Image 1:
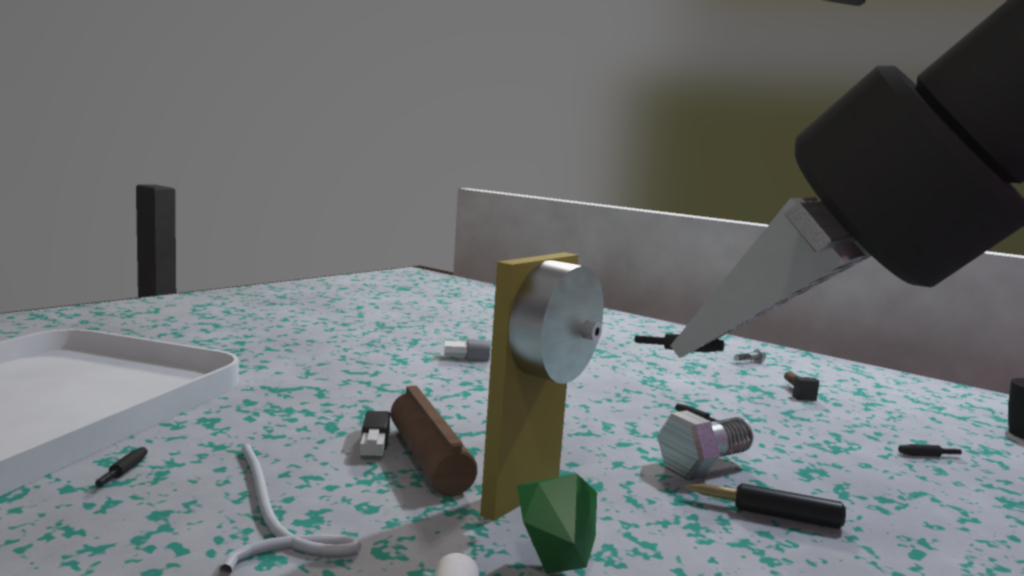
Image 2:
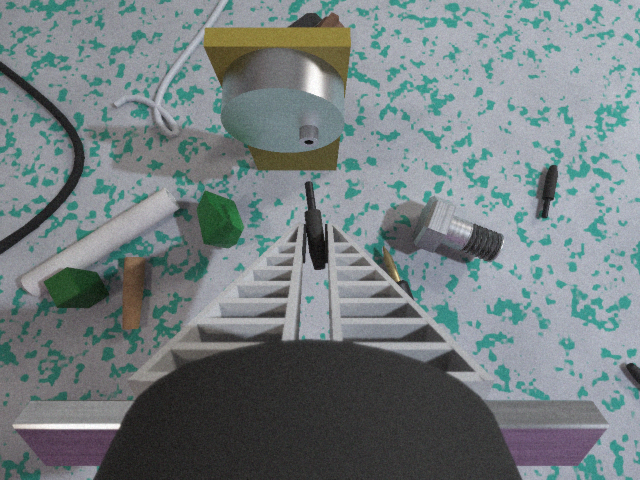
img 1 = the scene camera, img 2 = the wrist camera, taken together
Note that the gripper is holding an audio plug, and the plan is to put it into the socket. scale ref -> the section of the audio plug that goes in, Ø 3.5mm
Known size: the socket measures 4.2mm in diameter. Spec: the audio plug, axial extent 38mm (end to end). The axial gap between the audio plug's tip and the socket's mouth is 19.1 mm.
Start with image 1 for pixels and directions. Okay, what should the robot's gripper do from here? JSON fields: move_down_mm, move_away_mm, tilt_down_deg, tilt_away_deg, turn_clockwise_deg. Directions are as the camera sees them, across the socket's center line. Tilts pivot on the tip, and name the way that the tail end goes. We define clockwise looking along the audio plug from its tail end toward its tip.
{"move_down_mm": 0.5, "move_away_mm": 0.2, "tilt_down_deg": 8, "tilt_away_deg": -6, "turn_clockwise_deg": 0}
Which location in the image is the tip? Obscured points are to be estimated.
x=635, y=338
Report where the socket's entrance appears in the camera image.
x=597, y=331
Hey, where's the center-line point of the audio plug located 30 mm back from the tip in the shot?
x=703, y=344
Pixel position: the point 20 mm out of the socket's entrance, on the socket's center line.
x=636, y=340
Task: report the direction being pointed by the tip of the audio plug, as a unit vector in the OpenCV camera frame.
[-0.88, -0.04, 0.47]
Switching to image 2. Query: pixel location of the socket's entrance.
x=308, y=142
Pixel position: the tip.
x=308, y=182
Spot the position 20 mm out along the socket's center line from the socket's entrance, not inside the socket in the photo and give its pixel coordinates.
x=308, y=184
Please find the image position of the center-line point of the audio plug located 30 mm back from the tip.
x=317, y=248
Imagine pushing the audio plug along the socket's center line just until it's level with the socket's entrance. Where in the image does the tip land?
x=308, y=141
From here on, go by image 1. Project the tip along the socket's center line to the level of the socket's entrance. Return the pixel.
x=597, y=330
